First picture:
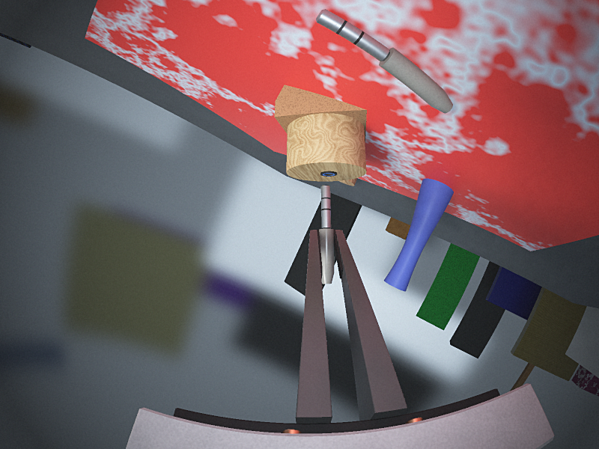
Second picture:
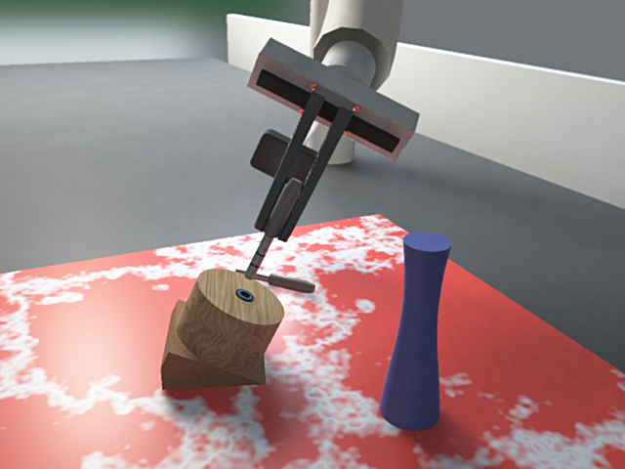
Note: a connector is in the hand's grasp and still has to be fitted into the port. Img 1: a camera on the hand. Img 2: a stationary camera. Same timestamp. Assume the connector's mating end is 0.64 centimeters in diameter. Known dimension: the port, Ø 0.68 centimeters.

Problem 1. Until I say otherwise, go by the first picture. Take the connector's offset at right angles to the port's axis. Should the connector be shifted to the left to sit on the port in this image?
No

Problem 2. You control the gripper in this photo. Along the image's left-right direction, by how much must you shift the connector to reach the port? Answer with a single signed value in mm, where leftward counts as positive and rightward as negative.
-2.3 mm

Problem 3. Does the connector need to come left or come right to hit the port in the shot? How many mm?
Right, 2.3 mm

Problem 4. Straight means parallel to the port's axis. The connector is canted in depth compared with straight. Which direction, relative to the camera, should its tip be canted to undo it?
Toward the camera

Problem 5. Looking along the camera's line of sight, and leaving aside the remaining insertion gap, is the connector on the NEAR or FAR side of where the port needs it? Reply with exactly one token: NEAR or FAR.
NEAR

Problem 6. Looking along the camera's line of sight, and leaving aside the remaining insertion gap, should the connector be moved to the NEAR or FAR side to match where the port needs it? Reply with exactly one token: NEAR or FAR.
FAR
